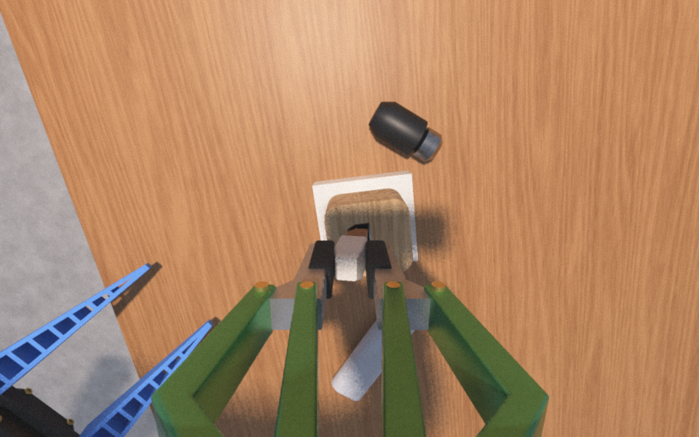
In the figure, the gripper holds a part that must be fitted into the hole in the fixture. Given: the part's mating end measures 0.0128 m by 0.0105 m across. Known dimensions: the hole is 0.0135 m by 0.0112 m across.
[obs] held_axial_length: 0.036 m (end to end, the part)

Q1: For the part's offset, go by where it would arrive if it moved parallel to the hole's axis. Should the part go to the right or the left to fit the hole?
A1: It should go to the right.
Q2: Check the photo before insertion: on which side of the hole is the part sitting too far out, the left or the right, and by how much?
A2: The left, 0.9 mm
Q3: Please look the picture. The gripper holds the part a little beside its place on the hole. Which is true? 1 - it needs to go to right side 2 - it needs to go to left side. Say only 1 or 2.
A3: 1
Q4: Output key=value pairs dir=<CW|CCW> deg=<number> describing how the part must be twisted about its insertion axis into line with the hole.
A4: dir=CCW deg=7
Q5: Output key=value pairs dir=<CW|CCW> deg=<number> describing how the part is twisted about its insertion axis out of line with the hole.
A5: dir=CW deg=7
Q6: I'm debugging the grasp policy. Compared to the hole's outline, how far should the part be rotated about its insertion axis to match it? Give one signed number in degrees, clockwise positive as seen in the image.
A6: -7°
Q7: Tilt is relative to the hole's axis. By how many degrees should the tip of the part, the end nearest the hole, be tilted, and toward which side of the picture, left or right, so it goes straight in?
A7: 9° to the left
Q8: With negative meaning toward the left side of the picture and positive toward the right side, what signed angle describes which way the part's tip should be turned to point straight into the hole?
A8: -9°
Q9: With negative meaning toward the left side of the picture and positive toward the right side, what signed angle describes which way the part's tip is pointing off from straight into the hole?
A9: +9°
